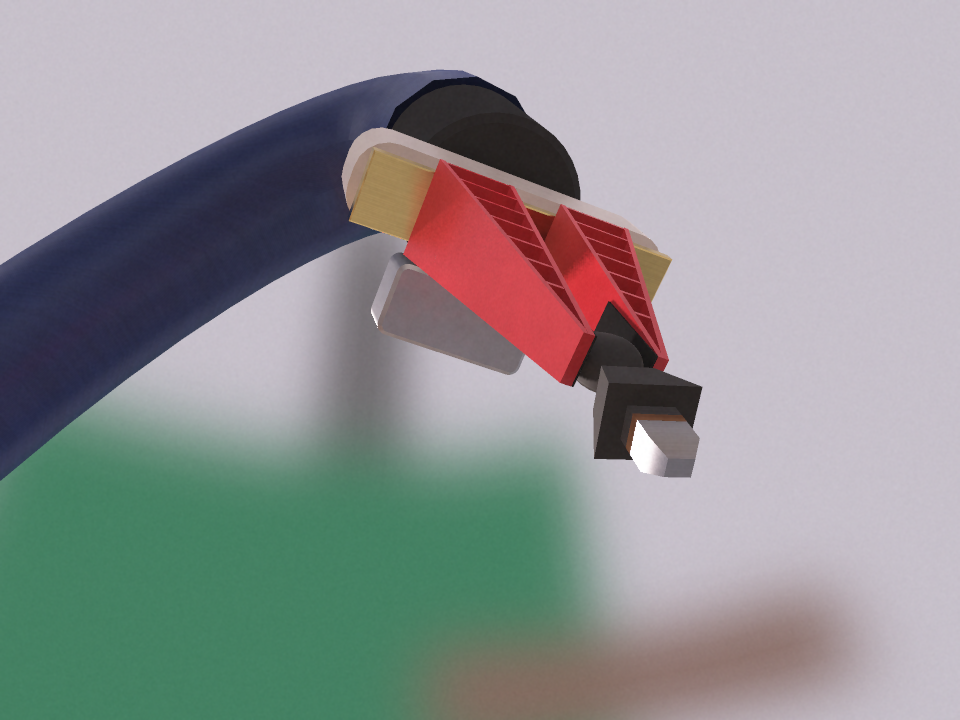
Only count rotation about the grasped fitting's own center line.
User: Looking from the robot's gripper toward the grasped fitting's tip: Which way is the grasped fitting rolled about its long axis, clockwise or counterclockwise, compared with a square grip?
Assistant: Clockwise
